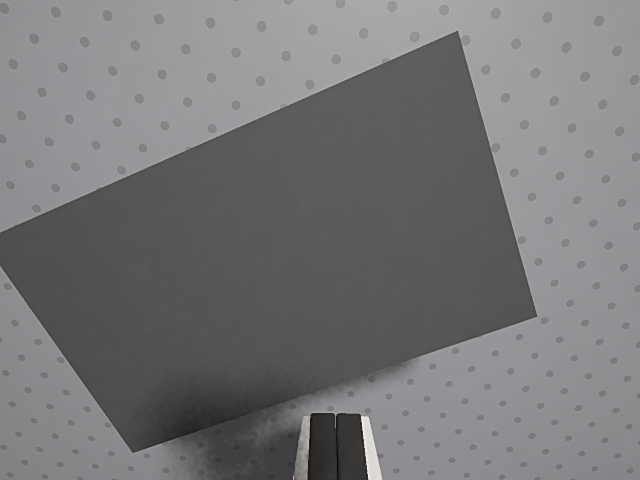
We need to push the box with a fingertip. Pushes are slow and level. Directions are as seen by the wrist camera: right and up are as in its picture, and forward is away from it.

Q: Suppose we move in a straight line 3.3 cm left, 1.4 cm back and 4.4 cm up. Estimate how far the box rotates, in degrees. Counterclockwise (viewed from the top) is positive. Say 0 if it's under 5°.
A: -29

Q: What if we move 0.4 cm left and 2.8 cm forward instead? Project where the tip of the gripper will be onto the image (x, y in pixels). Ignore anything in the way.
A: [321, 406]

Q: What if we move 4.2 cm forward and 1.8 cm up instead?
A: [331, 347]

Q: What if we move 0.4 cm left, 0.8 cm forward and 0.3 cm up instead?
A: [320, 421]

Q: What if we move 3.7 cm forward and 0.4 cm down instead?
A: [331, 408]
